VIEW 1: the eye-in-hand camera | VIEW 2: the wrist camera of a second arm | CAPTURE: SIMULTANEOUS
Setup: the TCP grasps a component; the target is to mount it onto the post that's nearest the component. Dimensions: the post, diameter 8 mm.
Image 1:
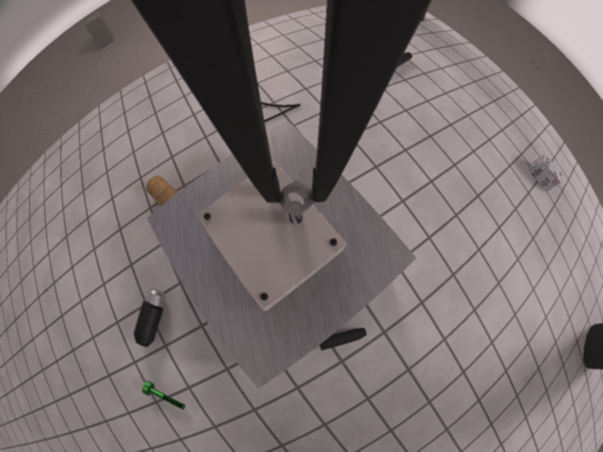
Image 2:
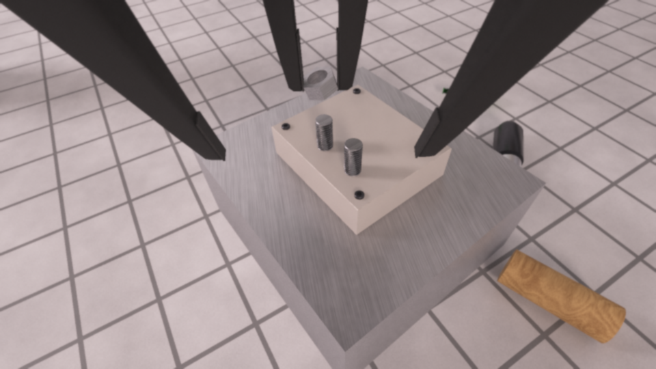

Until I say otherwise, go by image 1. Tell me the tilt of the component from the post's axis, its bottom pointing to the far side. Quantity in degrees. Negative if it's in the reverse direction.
0
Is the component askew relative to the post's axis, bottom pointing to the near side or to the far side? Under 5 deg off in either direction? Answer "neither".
neither
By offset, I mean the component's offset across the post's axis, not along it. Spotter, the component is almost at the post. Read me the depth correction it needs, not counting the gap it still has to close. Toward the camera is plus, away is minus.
-3 mm
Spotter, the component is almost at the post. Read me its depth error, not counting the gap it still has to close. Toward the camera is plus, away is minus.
+3 mm
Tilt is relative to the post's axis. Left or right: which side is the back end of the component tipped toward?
Right
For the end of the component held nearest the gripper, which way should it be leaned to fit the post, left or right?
left
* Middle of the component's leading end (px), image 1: [294, 201]
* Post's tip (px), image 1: [295, 207]
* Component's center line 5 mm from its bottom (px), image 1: [297, 197]
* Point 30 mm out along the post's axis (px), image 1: [293, 179]
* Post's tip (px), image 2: [323, 119]
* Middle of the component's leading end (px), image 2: [322, 90]
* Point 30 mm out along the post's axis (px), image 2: [320, 57]
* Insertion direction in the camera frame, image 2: [0.03, 0.64, 0.77]
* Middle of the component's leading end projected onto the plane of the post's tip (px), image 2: [324, 115]
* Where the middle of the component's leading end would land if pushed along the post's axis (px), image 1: [295, 212]
